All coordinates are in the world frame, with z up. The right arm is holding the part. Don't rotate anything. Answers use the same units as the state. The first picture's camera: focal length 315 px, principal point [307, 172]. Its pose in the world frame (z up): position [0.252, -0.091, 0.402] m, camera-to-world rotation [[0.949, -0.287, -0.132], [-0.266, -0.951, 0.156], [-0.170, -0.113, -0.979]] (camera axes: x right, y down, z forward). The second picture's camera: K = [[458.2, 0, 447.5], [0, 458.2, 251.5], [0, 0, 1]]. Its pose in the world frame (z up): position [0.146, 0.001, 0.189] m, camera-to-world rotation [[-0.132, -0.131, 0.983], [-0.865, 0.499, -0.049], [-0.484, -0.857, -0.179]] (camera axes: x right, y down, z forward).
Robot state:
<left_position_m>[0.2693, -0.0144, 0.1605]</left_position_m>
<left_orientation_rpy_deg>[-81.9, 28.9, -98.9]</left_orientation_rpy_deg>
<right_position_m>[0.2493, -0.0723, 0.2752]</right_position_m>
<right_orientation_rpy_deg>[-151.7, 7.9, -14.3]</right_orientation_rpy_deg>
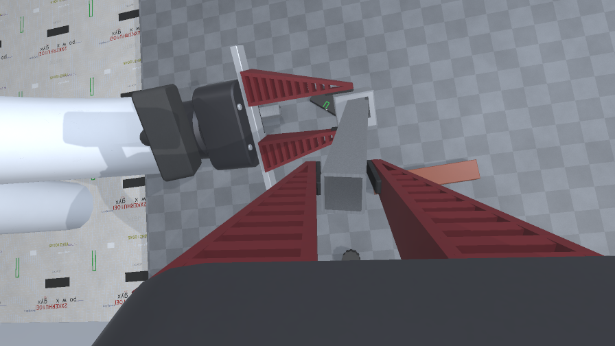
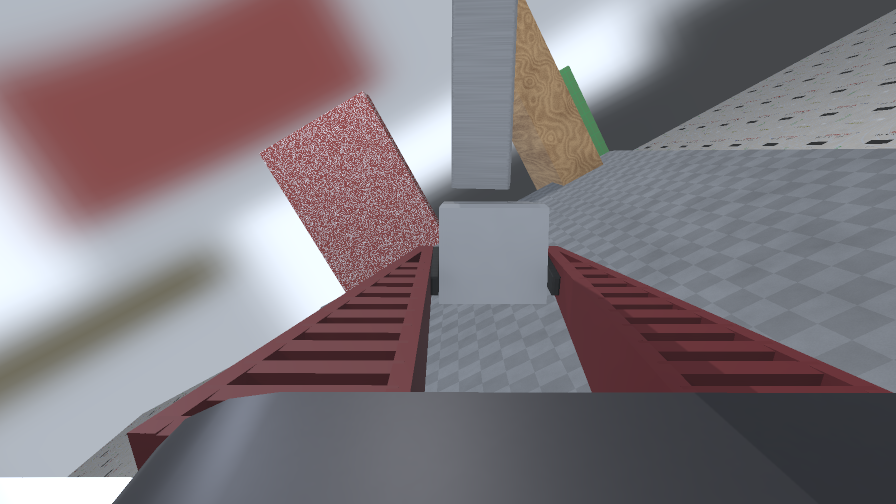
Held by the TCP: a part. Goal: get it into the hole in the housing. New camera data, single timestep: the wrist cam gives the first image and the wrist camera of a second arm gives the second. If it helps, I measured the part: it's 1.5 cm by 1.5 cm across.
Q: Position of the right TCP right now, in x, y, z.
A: [0.2493, -0.0723, 0.2752]
